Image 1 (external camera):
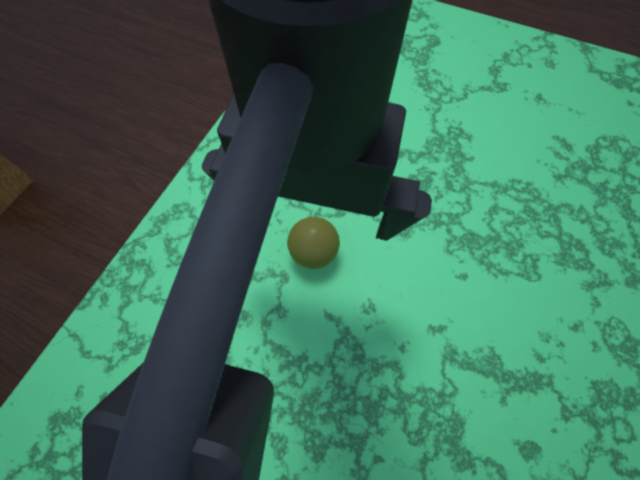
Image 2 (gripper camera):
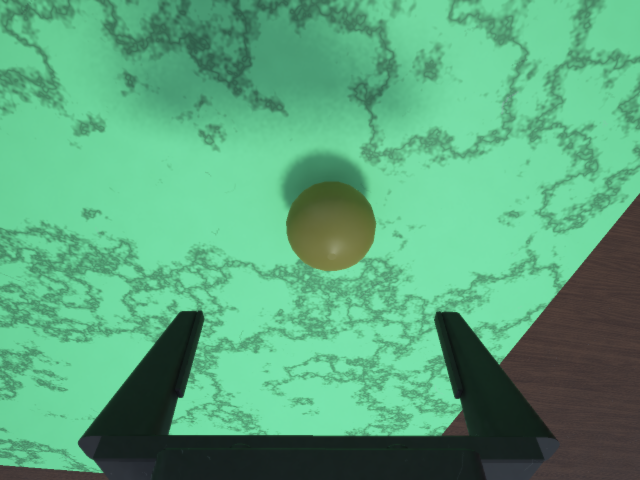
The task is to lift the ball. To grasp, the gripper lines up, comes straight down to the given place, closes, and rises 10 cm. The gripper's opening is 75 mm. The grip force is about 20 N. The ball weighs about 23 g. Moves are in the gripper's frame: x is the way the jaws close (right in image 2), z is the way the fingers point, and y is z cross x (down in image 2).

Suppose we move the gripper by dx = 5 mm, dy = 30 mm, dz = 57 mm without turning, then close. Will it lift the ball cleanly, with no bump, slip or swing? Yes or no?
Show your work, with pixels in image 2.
Open fingertips: (251, 263) and (409, 263)
Their height above the table: 30 mm
Way in: clear.
The fingers overlap it by 7 mm from their tips.
They meet a corner or a slope.
That's too steep for friction to hold.
Answer: No
